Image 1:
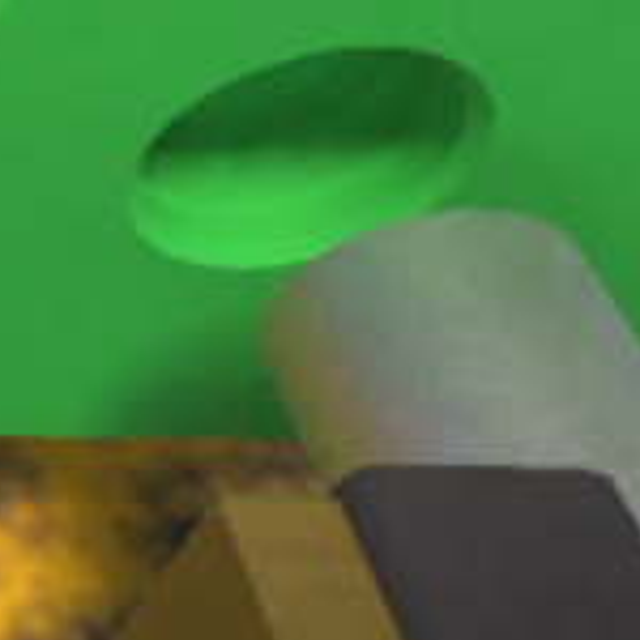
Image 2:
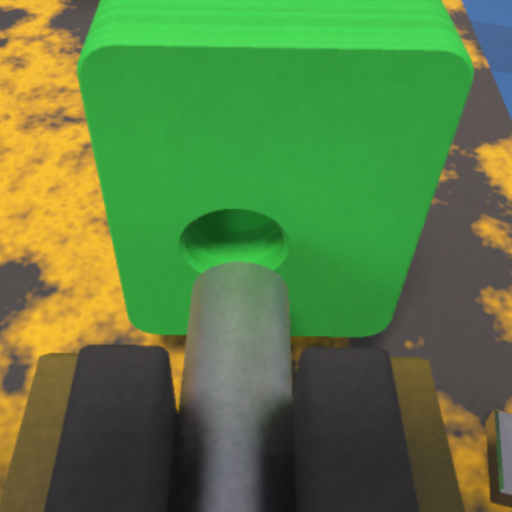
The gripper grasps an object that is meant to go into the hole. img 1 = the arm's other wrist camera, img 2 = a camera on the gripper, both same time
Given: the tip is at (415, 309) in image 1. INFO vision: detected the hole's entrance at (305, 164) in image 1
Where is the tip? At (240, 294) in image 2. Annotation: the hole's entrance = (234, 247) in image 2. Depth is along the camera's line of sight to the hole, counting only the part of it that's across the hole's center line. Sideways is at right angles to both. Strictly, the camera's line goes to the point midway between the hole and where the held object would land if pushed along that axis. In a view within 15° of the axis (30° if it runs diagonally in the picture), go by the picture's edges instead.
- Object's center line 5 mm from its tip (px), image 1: (462, 392)
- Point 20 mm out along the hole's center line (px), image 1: (482, 499)
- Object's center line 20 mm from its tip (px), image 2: (235, 418)
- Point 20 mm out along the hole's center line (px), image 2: (232, 355)
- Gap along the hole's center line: 10.0 mm
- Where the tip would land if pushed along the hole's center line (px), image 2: (240, 243)
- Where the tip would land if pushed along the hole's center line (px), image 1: (331, 154)
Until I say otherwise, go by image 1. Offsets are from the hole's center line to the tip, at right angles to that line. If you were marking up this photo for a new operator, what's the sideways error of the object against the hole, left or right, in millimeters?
Right, 1.3 mm
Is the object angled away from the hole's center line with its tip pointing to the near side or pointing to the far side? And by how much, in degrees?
3 deg to the far side
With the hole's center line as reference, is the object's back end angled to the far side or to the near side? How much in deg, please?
3 deg to the near side
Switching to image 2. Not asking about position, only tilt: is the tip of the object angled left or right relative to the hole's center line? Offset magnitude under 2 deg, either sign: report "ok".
ok
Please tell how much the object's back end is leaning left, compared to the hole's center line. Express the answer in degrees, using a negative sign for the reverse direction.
+2
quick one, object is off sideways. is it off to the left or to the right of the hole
to the right
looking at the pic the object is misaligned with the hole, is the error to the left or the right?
to the right
